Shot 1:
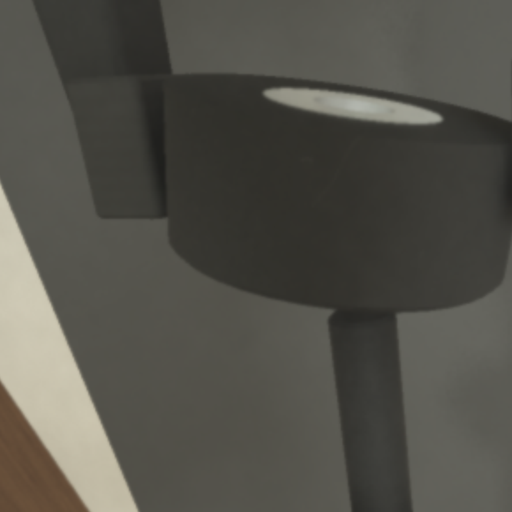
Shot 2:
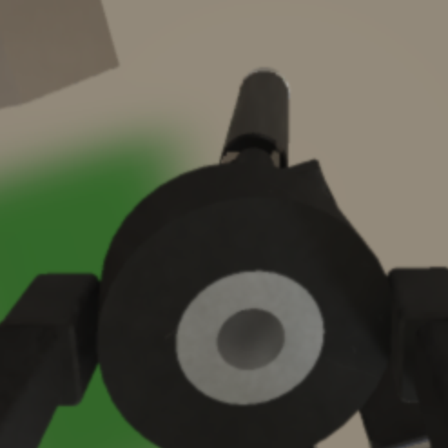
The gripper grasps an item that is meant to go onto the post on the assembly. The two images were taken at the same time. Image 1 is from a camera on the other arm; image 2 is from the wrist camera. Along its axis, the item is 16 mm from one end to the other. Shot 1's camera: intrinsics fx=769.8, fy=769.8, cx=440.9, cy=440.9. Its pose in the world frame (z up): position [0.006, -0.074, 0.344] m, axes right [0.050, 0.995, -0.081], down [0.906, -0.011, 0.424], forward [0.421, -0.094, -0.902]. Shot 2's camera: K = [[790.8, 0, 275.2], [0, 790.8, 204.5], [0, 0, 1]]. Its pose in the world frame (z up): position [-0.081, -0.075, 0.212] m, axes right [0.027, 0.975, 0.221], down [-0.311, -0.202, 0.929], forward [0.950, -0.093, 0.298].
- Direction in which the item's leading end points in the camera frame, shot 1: [-0.15, 0.86, 0.49]
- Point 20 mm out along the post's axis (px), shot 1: x=343, y=138
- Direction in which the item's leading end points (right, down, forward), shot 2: [-0.18, -0.32, 0.93]
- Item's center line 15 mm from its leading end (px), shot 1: x=353, y=115
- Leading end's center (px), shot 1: x=341, y=254
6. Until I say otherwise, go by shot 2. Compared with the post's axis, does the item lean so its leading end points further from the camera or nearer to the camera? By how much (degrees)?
Further, 3°
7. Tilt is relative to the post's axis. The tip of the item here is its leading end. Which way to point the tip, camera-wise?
Toward the camera.
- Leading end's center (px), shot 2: x=233, y=286
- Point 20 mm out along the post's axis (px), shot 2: x=232, y=312
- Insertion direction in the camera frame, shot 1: [0.05, 0.89, 0.46]
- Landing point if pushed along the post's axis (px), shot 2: x=237, y=264
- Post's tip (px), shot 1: x=361, y=313
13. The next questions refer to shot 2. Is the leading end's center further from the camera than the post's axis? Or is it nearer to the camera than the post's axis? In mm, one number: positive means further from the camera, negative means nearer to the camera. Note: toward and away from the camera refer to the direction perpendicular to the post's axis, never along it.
2.3
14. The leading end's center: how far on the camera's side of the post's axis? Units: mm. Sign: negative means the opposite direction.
-2.3
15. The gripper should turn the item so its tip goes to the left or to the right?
So the tip goes to the right.
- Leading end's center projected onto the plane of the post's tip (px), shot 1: x=349, y=318
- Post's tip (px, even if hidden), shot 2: x=241, y=250
